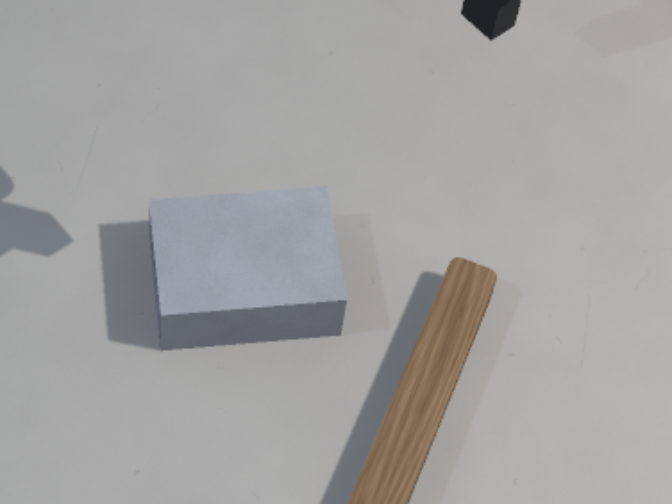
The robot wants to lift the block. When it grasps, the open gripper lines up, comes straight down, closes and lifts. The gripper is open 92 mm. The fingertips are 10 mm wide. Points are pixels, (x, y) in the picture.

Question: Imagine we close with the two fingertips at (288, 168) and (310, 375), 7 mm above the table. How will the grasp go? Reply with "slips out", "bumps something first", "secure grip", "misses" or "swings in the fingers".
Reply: secure grip
